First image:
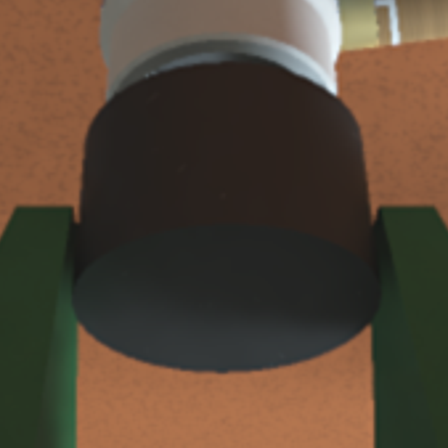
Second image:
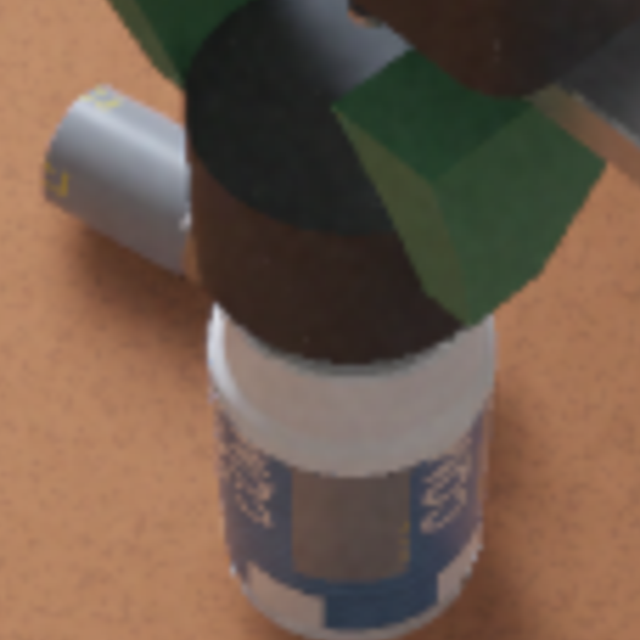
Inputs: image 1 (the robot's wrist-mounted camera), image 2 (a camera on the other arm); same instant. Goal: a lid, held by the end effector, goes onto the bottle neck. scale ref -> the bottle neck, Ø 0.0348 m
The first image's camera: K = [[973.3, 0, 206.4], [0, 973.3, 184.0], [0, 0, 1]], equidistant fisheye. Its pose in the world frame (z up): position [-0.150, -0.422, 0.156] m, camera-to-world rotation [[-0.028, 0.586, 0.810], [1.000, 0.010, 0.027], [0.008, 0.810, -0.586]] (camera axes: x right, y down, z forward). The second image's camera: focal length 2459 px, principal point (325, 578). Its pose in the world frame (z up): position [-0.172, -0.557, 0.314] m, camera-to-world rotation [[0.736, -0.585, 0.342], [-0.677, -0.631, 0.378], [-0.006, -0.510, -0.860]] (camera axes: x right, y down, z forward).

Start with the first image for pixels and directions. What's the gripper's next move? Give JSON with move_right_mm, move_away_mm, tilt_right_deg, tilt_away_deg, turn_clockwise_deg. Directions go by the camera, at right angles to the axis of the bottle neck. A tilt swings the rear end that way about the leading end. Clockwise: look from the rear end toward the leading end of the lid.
{"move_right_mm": -0.1, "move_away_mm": 0.0, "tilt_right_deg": 0, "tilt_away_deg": 0, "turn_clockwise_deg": 0}
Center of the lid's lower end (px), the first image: (223, 154)
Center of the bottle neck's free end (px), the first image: (222, 118)
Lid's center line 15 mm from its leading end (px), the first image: (225, 242)
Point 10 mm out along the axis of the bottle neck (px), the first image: (223, 172)
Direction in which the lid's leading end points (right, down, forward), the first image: [-0.01, -0.81, 0.58]
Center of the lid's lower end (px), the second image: (353, 235)
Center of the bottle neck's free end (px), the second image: (353, 269)
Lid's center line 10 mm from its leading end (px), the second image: (353, 183)
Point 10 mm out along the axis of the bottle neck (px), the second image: (353, 220)
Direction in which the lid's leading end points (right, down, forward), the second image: [0.00, 0.51, 0.86]
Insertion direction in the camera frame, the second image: [0.01, 0.51, 0.86]
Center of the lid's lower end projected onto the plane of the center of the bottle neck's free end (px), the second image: (352, 269)
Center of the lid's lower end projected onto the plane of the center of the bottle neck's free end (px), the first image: (222, 118)
